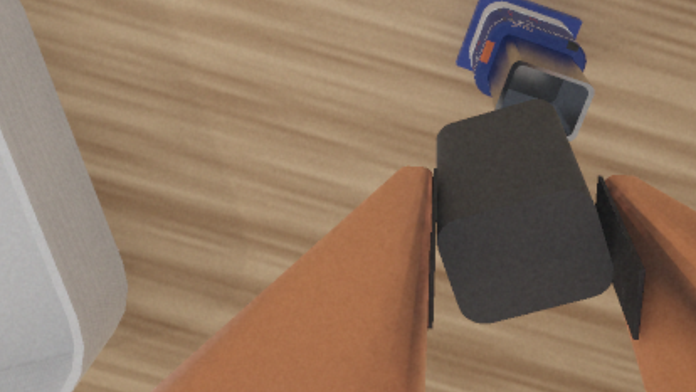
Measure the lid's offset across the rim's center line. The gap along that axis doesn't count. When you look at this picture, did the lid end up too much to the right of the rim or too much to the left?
left
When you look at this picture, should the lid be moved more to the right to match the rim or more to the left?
right
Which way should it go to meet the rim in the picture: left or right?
Right
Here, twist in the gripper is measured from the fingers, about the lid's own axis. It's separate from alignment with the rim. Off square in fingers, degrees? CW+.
-19.3°
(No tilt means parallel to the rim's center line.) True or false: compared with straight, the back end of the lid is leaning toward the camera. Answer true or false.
false
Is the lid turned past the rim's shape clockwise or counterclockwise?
counterclockwise
